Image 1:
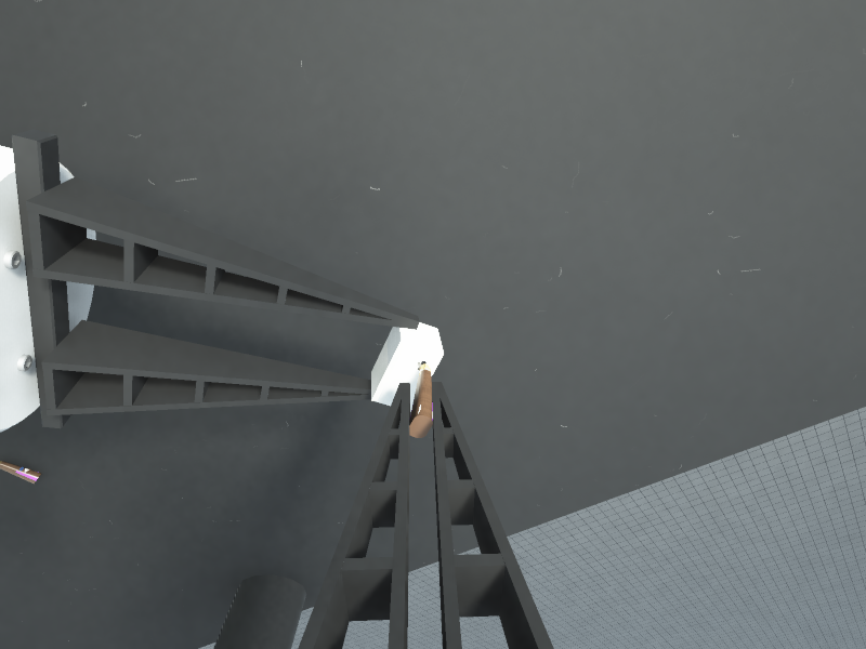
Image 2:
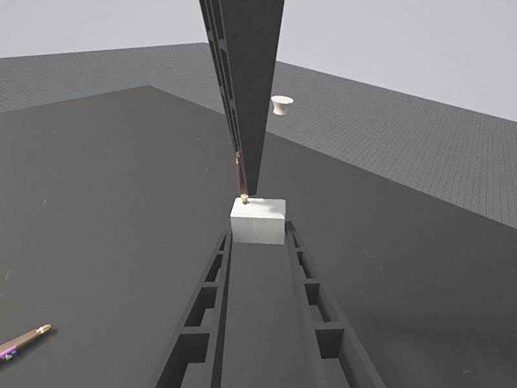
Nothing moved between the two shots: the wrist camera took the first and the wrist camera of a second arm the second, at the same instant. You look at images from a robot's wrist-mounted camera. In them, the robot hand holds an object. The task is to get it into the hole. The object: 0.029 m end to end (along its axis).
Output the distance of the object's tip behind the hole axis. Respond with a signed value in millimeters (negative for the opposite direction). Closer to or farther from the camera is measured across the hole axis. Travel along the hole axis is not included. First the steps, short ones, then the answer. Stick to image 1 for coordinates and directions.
Image 1: leading end at [425, 365], hole at [422, 365]
Image 2: leading end at [244, 201], hole at [245, 202]
Let g be the gap along the axis, d the offset away from image 1's camera, and s the offset to the right in image 1
s ≈ 1.2 mm
In image 1 it looks 0.0 mm out along the axis: 0.58 g + 0.81 d - 0.01 s = 0.0
In image 2 it looks 0.8 mm out along the axis: 0.83 g + 0.21 d + 0.52 s = 0.8
Solving: g = 0.3 mm, d = -0.2 mm
Answer: -0.2

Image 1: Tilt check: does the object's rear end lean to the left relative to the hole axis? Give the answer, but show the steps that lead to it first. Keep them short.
Leading end at [425, 365]
20 mm back along its center line: [422, 404]
If it were straight, that would be at [432, 402]
The difference has a component of 10.5 px to the left
At about 3.27 px/mm, that's 10.5 / 3.27 = 3.2 mm
Its rear end leans asin(3.2 / 20) = 9° that way, so its leading end points to the right
Answer: yes

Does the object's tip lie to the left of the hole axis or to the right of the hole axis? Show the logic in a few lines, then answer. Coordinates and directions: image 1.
Leading end at [425, 365], hole at [422, 365]
Gap along the axis ≈ 0.2 mm
Pushed straight in, it lands at [425, 365]
Its miss has a component of 3.4 px to the right
Scale that way ≈ 2.91 px/mm
Offset = 3.4 / 2.91 = 1.2 mm
Answer: right
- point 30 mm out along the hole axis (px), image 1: [432, 425]
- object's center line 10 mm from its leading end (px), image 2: [244, 186]
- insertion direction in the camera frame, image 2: [0.03, 0.84, 0.54]
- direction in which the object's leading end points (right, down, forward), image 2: [-0.05, 0.76, 0.65]
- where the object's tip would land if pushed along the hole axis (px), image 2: [244, 201]

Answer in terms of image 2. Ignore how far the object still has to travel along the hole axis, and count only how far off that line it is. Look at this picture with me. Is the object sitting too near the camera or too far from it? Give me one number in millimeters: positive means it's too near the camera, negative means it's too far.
-1.0 mm

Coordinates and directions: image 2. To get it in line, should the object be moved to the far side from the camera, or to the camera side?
To the camera side, 1.0 mm.
